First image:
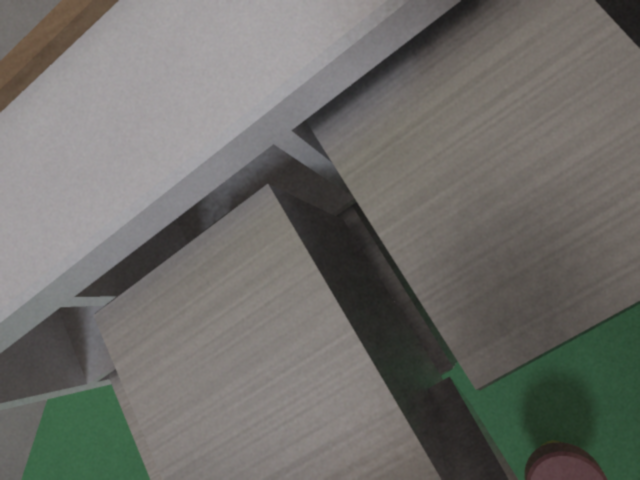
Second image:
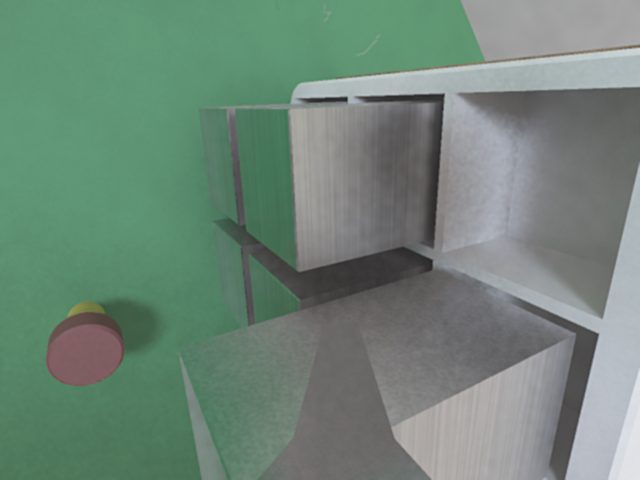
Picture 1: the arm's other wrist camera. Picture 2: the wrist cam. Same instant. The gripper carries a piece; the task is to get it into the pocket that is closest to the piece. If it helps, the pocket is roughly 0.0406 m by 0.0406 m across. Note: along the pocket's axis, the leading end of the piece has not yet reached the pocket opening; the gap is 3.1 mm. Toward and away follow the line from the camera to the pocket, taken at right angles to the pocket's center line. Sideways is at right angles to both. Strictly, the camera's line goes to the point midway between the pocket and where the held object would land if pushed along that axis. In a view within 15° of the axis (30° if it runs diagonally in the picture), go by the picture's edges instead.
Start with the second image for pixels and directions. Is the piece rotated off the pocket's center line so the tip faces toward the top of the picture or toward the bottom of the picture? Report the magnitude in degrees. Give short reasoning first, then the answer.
Tip at (487,362)
50 mm back along its center line: (304,450)
If it were straight, that would be at (304,448)
The difference has a component of 1.9 px toward the bottom of the picture
At about 5.9 px/mm, that's 1.9 / 5.9 = 0.3 mm
Its tail end leans asin(0.3 / 50) = 0° that way
Final answer: 0°
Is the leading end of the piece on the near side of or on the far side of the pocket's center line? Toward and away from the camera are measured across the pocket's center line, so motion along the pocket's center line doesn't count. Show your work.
The second image: tip at (487,362), pocket at (495,365)
The first image: tip at (235,259), pocket at (236,239)
Let g be the gap along the axis, d the offset away from the second image's camera, and s the offset downward in the second image
s ≈ -1.4 mm
In the second image it looks 1.2 mm out along the axis: 0.73 g + 0.68 d + 0.01 s = 1.2
In the first image it looks -1.9 mm across the axis (right is positive): 0.96 d + 0.29 s = -1.9
Solving: g = 3.1 mm, d = -1.6 mm
Final answer: near side
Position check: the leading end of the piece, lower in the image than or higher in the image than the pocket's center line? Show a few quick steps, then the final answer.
Tip at (487,362), pocket at (495,365)
Gap along the axis ≈ 3.1 mm
Pushed straight in, it lands at (496,358)
Its miss has a component of 6.3 px toward the top of the picture
Scale that way ≈ 4.49 px/mm
Offset = 6.3 / 4.49 = 1.4 mm
Final answer: higher
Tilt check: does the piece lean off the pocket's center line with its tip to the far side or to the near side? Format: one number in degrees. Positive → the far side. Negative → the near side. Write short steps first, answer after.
If it were straight, the piece would be seen about 48° from end-on
It's seen about 48° from end-on
Its tail end leans 48 - 48 = 0°
Final answer: 0
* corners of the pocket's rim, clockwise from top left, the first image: (73,296), (273,144), (354,197), (214,295)
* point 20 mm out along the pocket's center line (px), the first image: (286,333)
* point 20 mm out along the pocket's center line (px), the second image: (435,394)
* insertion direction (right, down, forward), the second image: [0.88, -0.19, 0.45]
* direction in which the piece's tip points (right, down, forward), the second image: [0.87, -0.19, 0.45]
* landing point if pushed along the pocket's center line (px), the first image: (228,245)
